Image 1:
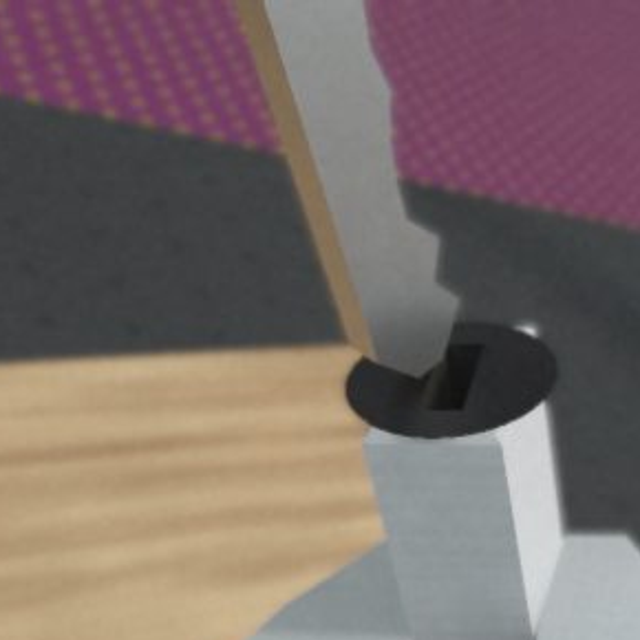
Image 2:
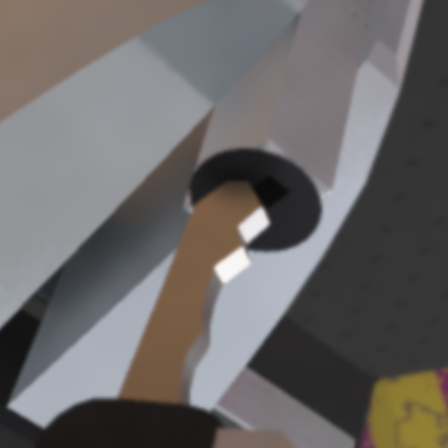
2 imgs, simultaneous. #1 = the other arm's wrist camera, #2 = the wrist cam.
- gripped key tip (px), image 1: (417, 361)
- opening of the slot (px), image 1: (452, 376)
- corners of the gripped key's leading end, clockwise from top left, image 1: (392, 363), (416, 344), (443, 358), (419, 378)
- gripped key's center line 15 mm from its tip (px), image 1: (355, 142)
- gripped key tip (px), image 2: (241, 190)
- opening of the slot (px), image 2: (255, 202)
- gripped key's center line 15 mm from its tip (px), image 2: (192, 317)
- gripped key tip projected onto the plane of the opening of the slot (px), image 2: (242, 185)
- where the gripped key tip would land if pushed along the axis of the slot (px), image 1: (419, 370)

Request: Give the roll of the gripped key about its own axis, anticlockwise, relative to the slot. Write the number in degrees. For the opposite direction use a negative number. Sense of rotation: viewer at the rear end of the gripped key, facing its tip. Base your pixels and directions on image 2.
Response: -34

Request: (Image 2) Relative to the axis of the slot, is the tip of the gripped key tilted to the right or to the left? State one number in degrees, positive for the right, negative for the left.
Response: 5

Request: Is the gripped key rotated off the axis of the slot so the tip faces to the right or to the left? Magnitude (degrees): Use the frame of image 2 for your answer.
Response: 5 degrees right

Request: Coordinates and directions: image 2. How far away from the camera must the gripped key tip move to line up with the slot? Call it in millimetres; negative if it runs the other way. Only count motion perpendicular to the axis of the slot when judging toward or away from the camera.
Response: 1.6

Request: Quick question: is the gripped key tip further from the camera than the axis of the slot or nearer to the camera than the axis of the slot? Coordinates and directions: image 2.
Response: nearer

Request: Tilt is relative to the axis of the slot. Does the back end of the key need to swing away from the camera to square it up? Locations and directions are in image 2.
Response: No

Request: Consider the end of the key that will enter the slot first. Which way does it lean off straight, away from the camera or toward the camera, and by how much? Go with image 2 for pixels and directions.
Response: Toward the camera, 9°
